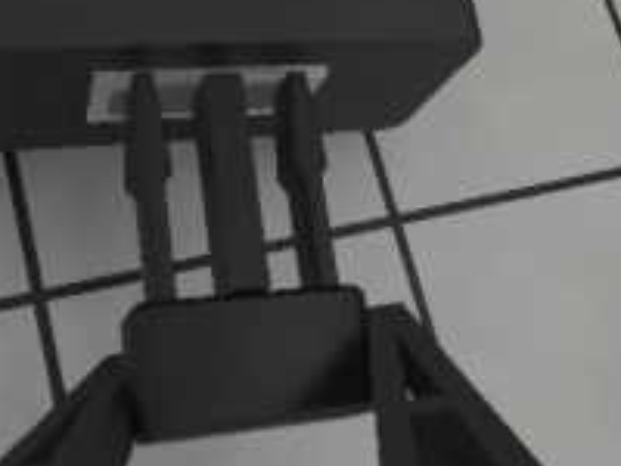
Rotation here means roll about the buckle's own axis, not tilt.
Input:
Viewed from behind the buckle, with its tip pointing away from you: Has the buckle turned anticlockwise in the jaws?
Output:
No
